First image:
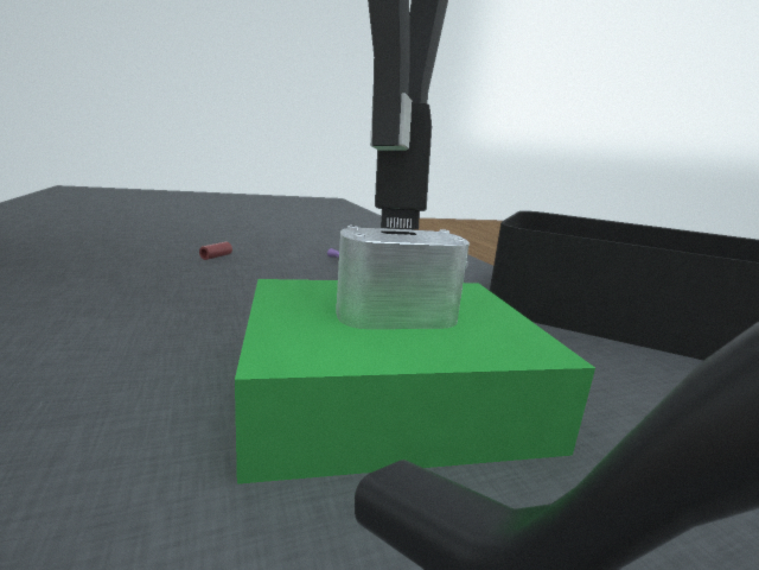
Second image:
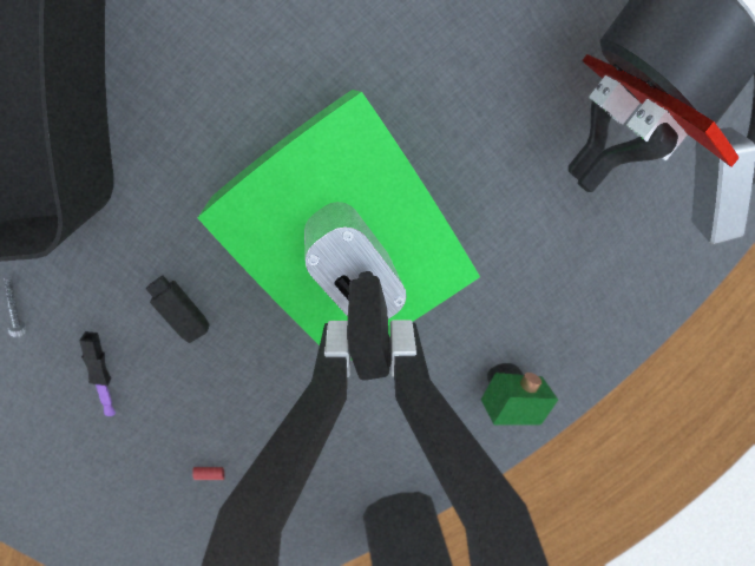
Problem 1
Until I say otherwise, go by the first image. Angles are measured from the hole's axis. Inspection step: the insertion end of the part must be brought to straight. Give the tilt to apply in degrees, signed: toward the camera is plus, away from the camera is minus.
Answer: -10°

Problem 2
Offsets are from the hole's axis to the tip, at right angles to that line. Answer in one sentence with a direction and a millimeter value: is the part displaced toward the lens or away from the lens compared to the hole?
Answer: It is displaced 8.6 mm toward the lens.

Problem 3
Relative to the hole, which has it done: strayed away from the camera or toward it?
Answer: toward

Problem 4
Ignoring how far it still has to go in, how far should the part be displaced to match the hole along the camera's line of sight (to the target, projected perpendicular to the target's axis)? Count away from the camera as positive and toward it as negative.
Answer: +8.6 mm

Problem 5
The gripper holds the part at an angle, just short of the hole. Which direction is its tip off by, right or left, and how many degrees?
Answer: Right, 2 degrees

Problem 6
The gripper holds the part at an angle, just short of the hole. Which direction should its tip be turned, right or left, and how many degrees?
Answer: Left, 2 degrees
